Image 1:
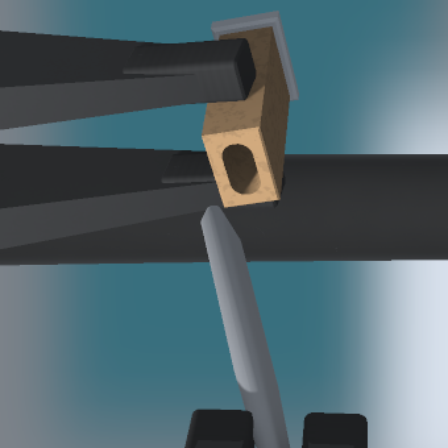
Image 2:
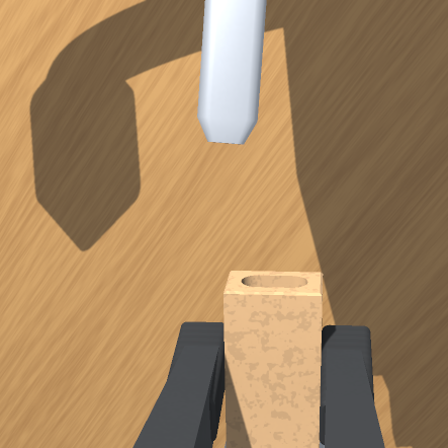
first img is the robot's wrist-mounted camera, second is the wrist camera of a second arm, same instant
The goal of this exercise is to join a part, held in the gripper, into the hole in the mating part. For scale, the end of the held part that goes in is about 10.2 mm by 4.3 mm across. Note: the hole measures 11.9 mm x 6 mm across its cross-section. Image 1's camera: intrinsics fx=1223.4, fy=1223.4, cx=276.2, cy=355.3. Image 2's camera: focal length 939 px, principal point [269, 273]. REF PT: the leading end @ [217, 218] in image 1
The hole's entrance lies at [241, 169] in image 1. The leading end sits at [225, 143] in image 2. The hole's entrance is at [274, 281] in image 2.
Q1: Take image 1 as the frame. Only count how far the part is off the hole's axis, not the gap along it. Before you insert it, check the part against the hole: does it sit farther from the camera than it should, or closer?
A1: Closer
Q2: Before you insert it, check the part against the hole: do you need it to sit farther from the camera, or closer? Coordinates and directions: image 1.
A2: Farther
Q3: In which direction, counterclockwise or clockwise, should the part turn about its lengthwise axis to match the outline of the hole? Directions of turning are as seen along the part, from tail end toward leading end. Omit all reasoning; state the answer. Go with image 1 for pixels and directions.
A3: Clockwise
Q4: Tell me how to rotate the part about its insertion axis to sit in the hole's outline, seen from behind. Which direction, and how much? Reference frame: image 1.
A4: Clockwise, 11 degrees
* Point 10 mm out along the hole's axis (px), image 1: [237, 202]
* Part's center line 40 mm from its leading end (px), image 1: [258, 388]
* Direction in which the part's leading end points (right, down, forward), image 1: [-0.18, -0.70, 0.69]
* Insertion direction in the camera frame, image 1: [0.06, -0.71, 0.70]
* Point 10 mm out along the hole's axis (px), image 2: [274, 227]
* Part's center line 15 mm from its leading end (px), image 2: [232, 52]
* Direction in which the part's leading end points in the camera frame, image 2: [-0.08, 0.99, 0.12]
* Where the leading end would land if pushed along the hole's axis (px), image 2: [228, 280]
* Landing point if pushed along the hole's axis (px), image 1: [230, 133]
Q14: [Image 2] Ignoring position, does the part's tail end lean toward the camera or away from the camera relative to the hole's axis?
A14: Away
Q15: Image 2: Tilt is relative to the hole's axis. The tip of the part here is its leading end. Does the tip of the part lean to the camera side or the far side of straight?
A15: It leans to the camera side, by 13°.
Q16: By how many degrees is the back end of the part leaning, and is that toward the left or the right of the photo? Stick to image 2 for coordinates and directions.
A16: 5°, toward the right.
